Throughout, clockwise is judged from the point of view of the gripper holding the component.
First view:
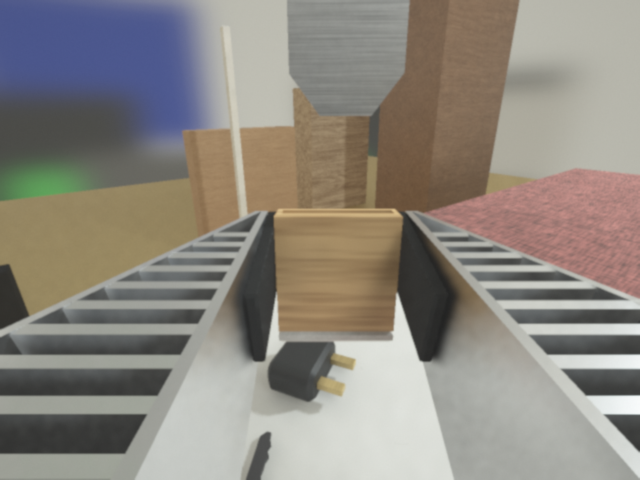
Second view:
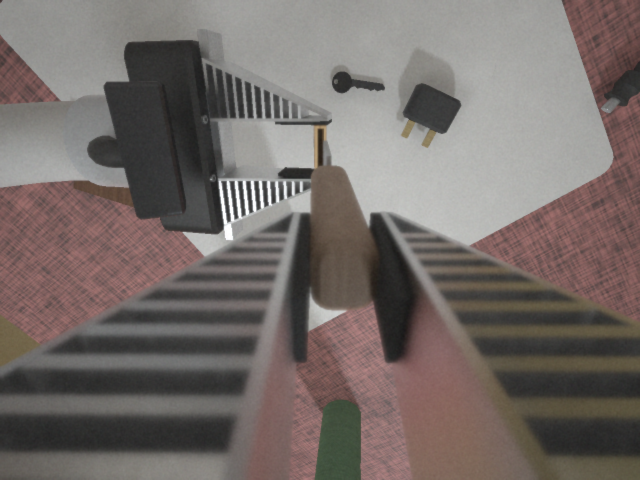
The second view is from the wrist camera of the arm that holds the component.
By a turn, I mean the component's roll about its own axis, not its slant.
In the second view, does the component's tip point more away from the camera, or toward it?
away
